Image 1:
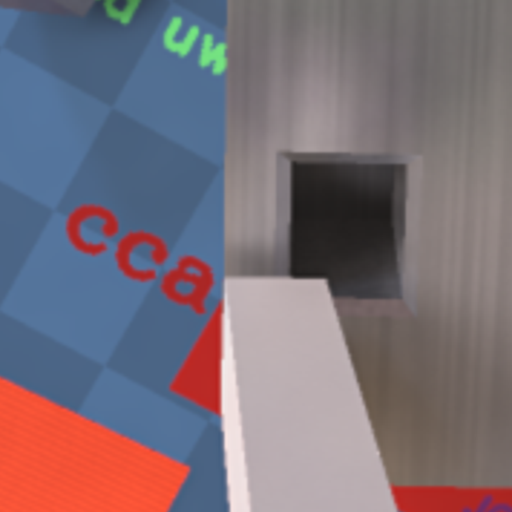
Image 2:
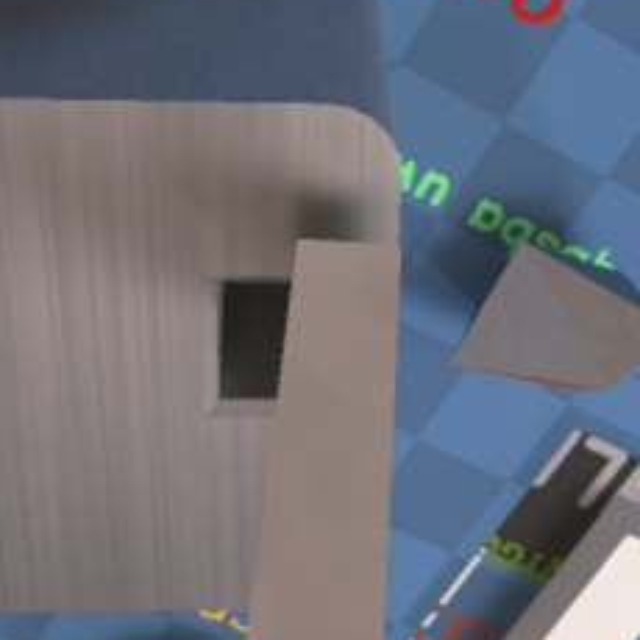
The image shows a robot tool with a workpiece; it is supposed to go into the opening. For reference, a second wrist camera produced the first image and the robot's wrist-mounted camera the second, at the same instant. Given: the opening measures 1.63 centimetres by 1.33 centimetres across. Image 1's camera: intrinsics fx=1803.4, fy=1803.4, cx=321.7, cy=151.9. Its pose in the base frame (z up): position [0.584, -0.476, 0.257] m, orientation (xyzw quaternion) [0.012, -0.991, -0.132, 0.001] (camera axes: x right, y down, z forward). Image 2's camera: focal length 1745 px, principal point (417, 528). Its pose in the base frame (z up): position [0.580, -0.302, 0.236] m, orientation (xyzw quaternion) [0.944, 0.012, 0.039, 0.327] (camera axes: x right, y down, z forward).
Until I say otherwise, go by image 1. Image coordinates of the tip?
(272, 339)
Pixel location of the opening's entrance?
(347, 235)
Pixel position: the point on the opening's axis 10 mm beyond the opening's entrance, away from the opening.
(348, 263)
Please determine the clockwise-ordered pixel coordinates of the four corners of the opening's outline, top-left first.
(290, 165), (408, 168), (403, 304), (287, 301)
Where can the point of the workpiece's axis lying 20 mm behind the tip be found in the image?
(283, 399)
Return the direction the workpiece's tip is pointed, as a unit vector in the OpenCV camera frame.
[-0.08, -0.20, 0.98]
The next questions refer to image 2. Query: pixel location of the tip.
(347, 296)
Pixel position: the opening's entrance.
(273, 349)
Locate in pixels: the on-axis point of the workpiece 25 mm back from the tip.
(335, 436)
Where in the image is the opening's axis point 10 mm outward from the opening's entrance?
(273, 397)
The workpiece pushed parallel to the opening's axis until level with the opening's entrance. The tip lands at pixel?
(345, 270)
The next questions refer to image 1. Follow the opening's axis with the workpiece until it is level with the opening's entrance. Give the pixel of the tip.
(274, 321)
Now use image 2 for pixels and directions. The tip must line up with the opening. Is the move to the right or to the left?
Left
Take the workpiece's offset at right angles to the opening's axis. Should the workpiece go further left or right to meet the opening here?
left
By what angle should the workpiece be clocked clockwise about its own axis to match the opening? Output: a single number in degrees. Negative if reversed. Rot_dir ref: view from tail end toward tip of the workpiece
-1
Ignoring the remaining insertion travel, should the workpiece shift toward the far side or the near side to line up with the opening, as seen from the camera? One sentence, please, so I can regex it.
It should shift toward the far side.
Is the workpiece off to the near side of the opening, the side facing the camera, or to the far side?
near
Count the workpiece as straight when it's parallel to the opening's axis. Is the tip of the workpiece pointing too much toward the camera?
Yes
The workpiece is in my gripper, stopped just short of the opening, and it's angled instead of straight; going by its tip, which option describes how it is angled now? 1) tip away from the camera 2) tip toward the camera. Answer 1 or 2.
2
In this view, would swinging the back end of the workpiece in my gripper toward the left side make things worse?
Yes
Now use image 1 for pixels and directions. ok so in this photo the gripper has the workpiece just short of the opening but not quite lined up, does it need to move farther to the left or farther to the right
farther to the right
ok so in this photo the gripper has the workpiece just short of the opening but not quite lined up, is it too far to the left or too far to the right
too far to the left
